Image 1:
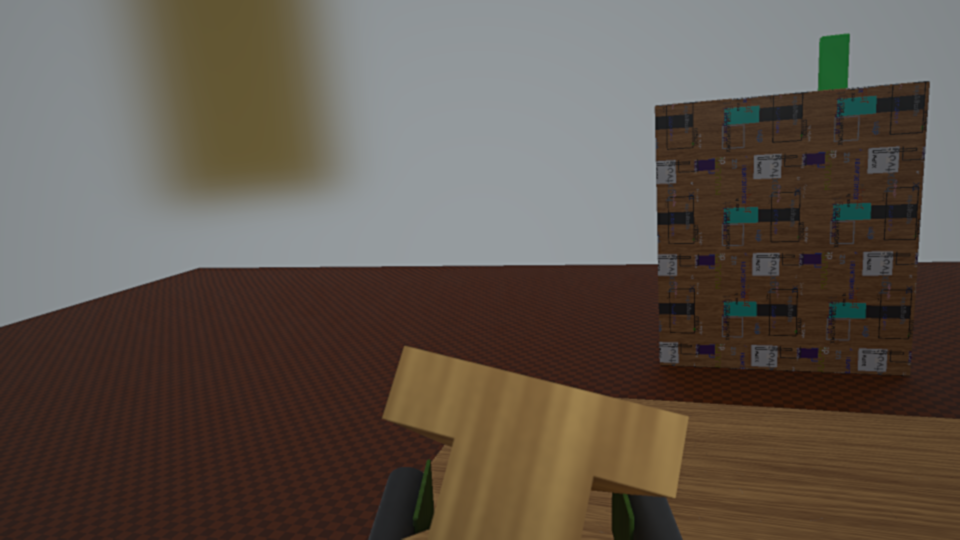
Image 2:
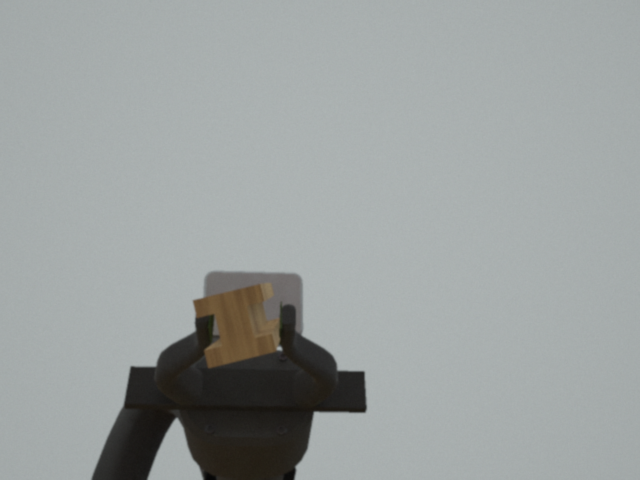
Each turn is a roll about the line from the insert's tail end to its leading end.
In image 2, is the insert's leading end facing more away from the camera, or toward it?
toward

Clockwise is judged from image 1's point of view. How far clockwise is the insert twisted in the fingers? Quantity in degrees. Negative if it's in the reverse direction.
15

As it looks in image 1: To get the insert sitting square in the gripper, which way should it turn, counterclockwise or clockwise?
counterclockwise

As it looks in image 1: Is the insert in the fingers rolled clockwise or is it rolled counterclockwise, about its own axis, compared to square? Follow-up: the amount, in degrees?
clockwise, 15°

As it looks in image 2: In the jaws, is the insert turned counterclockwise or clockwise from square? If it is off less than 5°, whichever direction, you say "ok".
counterclockwise
